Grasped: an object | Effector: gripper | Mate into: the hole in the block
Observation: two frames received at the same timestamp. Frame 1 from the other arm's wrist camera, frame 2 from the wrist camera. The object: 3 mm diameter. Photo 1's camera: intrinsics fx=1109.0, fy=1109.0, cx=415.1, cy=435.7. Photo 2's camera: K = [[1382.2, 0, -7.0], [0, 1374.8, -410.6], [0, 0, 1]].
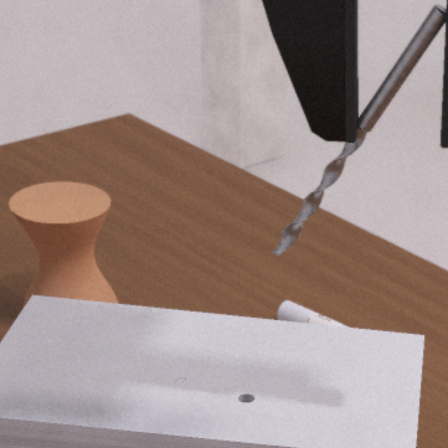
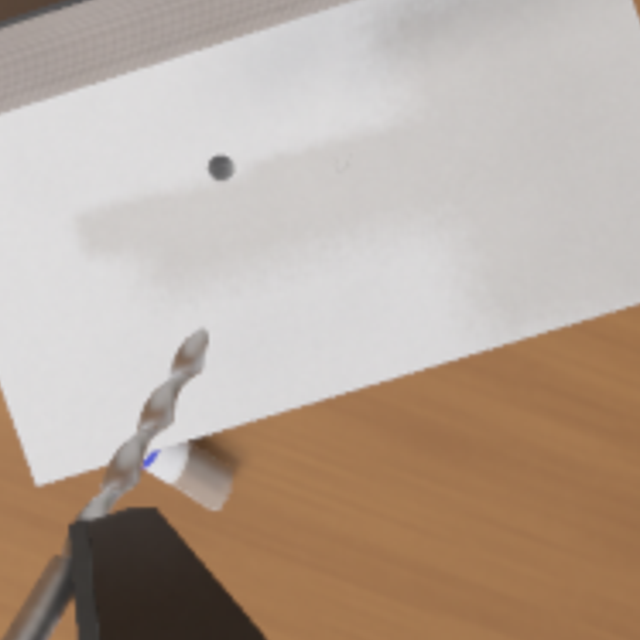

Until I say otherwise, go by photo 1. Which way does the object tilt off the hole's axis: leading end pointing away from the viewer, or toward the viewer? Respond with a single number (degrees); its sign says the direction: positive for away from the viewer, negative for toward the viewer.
6
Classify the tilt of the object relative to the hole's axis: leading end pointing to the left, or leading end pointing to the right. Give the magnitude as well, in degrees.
28 deg left
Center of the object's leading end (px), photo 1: (278, 252)
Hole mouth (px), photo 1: (246, 397)
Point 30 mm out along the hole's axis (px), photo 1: (246, 267)
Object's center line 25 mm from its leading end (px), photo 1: (348, 148)
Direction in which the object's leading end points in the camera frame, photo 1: [-0.56, 0.64, 0.53]
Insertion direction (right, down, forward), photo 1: [-0.09, 0.80, 0.59]
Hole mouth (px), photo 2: (221, 168)
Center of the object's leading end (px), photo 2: (202, 339)
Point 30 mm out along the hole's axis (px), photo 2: (255, 304)
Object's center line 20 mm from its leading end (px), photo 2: (116, 485)
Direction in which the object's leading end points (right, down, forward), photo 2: [0.50, -0.18, 0.84]
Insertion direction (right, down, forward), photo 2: [0.05, -0.05, 1.00]
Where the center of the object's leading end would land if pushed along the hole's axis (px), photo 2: (174, 178)
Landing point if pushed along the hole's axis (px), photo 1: (274, 402)
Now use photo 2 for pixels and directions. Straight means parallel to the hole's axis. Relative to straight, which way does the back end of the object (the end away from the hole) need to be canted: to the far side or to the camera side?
Camera side
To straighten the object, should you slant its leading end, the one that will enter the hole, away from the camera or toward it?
away
